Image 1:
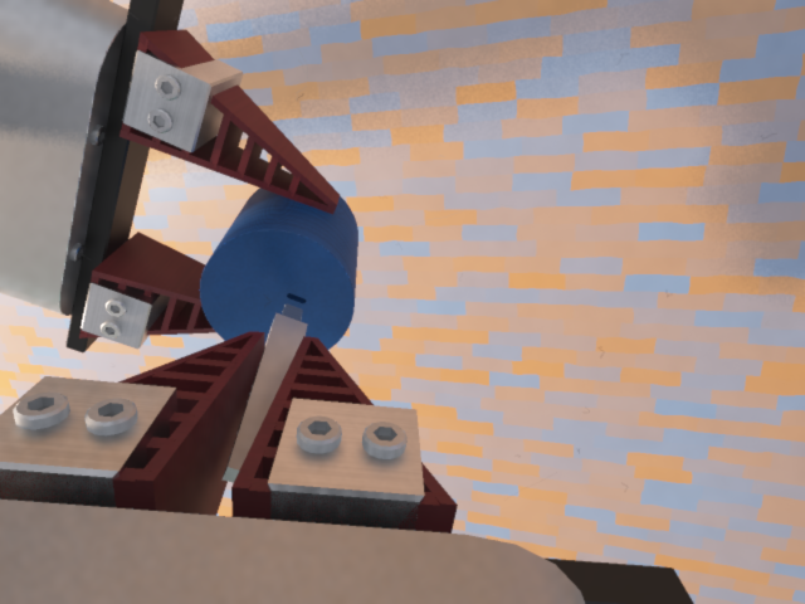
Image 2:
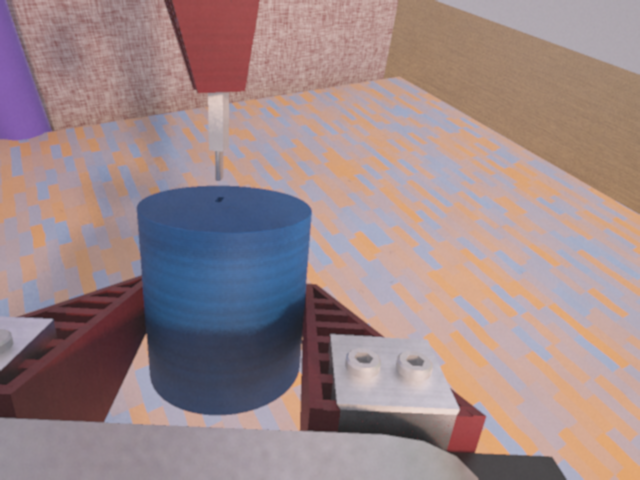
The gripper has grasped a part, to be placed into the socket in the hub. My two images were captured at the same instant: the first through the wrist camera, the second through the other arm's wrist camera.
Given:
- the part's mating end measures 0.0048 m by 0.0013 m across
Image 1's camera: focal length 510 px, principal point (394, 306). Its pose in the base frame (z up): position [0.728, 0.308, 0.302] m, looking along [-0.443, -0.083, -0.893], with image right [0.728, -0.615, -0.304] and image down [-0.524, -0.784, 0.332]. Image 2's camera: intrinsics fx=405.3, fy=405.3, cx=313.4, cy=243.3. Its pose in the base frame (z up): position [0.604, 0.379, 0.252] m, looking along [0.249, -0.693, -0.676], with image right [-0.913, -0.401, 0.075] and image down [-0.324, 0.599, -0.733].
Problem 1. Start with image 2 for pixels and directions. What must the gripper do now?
It's lined up and straight, so slide it straight in.
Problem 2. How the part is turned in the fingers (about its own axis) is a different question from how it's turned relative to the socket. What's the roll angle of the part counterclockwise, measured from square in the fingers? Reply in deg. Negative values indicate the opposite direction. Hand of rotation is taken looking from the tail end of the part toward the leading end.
-19
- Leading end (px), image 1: (293, 308)
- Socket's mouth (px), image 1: (296, 298)
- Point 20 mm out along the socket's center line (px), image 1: (284, 342)
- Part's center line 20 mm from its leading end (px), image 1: (281, 355)
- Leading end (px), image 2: (219, 178)
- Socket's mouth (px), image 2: (219, 199)
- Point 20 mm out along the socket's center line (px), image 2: (219, 113)
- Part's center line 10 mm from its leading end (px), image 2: (219, 135)
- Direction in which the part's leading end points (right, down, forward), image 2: [-0.08, 0.93, 0.35]
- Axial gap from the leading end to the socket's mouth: 5.0 mm
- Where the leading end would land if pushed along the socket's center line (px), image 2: (219, 199)
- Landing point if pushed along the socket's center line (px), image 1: (296, 298)
